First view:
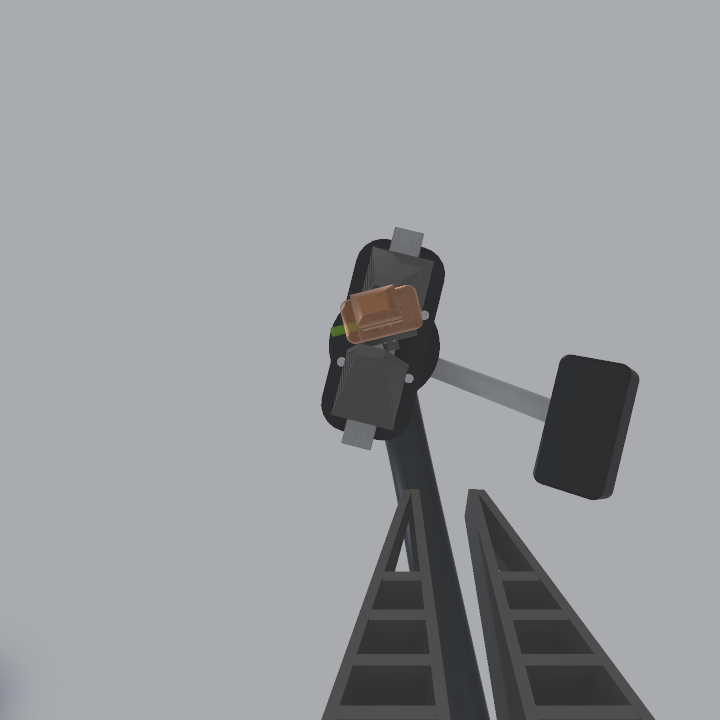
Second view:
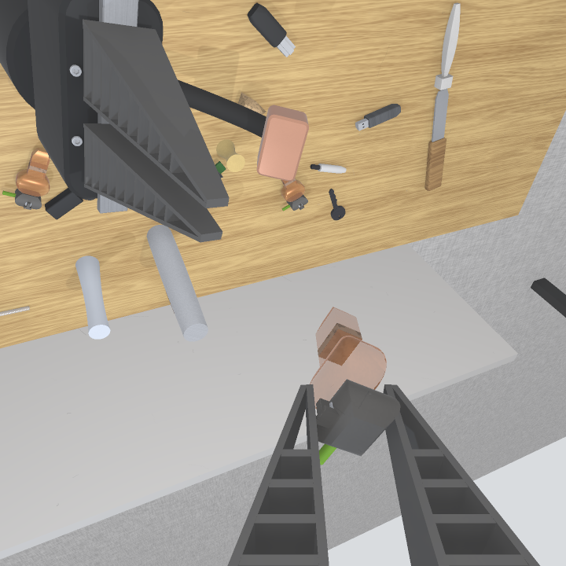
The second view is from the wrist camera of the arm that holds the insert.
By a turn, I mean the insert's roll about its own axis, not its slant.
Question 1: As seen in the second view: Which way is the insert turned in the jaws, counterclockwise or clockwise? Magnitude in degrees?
27 degrees clockwise

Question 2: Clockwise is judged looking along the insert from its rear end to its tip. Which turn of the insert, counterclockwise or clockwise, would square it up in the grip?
Counterclockwise

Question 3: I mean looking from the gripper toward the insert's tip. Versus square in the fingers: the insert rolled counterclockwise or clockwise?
Clockwise

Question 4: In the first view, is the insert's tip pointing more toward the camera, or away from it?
Toward
